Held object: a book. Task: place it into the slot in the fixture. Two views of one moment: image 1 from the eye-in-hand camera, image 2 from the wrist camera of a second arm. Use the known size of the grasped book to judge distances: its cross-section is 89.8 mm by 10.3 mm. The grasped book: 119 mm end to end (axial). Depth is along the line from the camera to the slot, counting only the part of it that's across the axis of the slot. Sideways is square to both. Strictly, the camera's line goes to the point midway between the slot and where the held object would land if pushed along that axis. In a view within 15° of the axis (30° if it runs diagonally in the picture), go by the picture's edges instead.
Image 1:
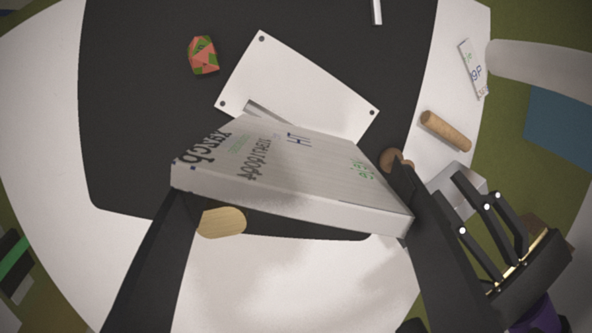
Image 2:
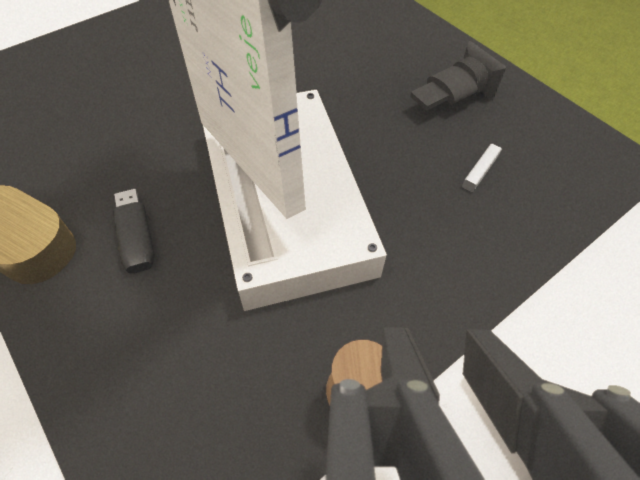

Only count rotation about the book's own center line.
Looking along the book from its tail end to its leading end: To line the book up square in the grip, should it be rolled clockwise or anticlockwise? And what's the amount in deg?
14° anticlockwise
